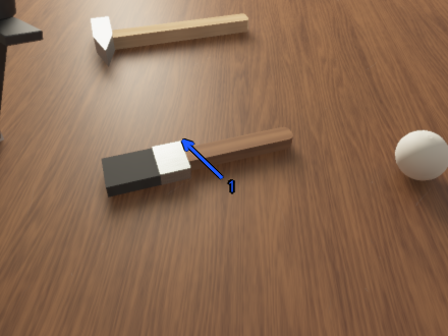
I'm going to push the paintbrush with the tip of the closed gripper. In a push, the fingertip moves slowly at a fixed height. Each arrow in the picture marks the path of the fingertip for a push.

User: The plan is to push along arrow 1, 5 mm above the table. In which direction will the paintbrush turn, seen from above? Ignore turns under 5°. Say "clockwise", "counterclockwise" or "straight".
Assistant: counterclockwise
